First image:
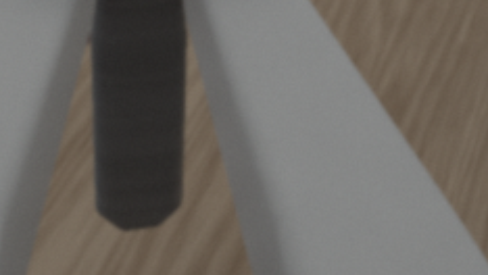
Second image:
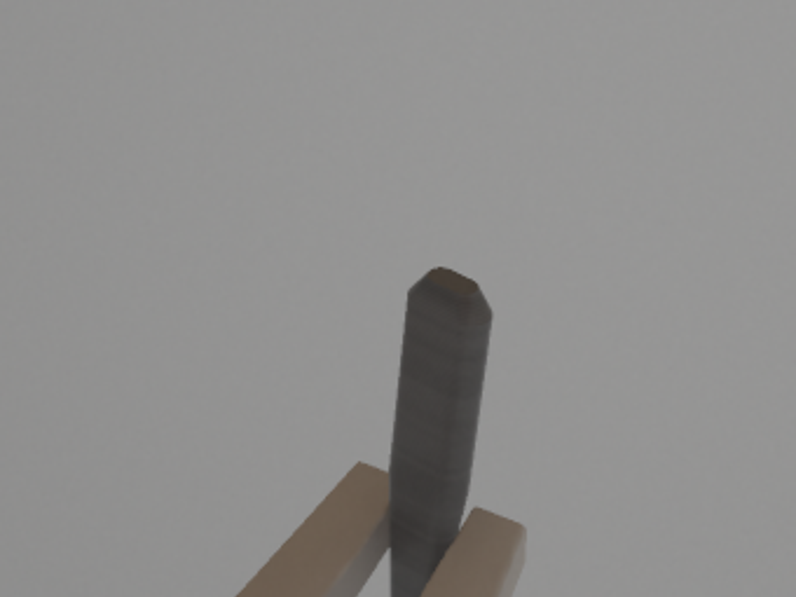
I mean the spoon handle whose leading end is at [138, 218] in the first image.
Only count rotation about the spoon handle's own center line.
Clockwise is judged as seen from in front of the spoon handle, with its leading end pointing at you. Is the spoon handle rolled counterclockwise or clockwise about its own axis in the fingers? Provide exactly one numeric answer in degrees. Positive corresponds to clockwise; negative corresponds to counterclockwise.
10
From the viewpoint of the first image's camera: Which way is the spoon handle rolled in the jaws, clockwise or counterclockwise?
counterclockwise
